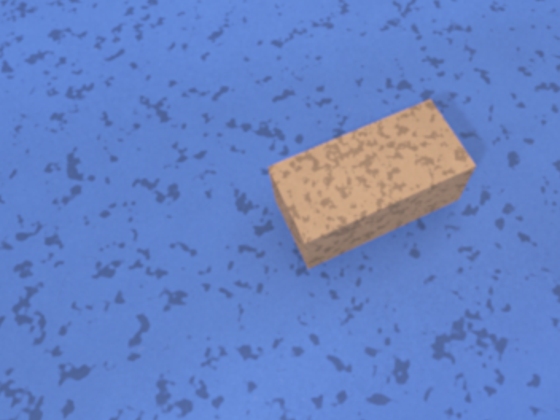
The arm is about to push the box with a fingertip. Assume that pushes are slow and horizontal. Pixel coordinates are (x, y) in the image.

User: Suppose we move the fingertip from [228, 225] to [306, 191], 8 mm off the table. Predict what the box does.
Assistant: It slides, and turns clockwise by about 10° (seen from above).
